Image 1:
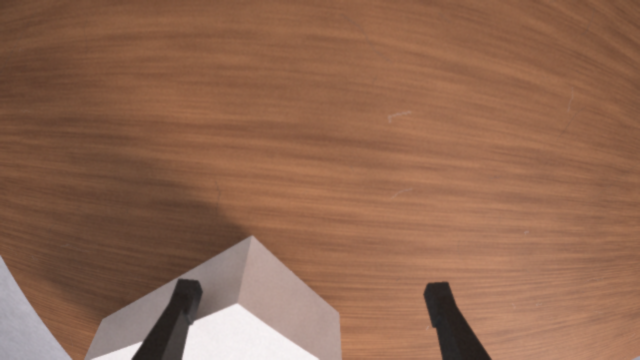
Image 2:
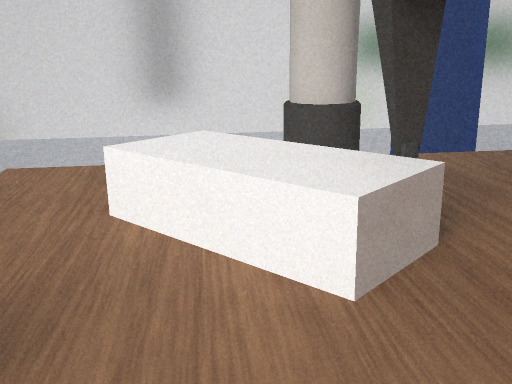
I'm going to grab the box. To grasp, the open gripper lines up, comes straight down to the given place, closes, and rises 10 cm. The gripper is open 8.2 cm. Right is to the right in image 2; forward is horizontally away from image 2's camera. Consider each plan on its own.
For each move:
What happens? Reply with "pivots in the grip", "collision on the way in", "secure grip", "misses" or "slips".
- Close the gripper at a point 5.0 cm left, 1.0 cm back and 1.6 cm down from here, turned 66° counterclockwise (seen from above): slips
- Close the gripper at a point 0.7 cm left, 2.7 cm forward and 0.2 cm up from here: slips
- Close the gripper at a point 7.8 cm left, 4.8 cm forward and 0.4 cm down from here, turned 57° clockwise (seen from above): secure grip
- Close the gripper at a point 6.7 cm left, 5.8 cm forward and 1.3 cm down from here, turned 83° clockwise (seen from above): collision on the way in
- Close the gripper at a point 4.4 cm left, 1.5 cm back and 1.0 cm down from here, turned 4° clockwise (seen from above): collision on the way in
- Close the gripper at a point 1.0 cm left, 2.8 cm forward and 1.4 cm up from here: misses
